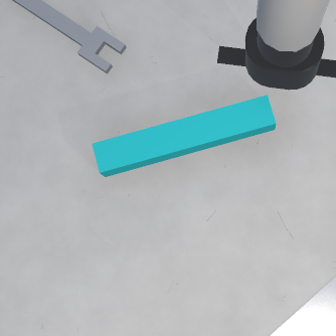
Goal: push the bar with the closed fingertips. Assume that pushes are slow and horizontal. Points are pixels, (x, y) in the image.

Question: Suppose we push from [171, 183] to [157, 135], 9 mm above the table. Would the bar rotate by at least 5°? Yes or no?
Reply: Yes

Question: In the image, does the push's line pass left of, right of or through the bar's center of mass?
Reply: Left of it

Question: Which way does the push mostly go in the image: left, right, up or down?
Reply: up
